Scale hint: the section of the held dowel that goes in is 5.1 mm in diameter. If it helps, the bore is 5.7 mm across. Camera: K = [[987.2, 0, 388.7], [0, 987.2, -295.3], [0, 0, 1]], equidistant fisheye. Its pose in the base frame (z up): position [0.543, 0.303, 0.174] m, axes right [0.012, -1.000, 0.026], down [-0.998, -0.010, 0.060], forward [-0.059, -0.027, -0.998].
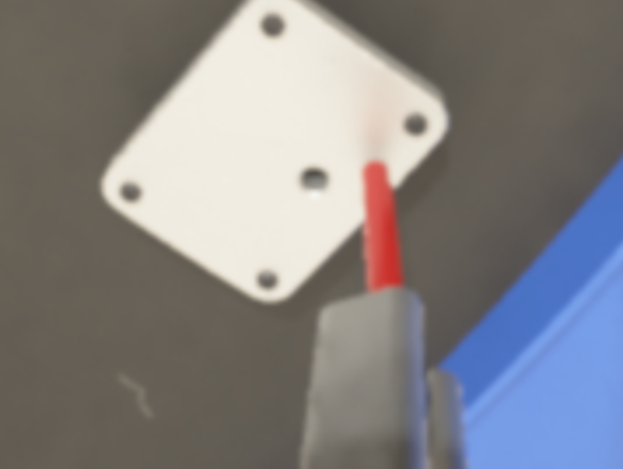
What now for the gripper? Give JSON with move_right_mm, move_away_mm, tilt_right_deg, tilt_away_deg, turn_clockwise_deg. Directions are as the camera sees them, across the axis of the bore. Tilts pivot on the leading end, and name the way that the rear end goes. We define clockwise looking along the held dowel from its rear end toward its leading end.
{"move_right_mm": -10.8, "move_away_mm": 4.5, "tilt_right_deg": -2, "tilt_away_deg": -4, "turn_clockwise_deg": 0}
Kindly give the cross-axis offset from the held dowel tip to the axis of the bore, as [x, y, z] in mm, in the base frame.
[-4.2, 10.9, 0.0]
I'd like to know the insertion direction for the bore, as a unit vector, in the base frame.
[0.00, 0.00, -1.00]
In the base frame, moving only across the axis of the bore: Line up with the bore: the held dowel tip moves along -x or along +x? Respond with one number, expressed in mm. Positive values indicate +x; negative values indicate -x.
-4.2
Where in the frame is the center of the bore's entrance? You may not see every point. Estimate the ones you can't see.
[314, 180]
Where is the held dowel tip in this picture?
[375, 171]
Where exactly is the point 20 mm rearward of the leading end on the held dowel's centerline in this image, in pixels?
[381, 240]
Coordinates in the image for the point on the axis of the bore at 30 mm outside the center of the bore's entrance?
[305, 276]
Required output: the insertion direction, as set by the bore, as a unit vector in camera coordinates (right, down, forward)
[-0.03, -0.06, 1.00]
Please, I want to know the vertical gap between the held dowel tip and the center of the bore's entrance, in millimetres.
3.4
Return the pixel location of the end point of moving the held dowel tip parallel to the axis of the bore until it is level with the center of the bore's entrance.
[375, 162]
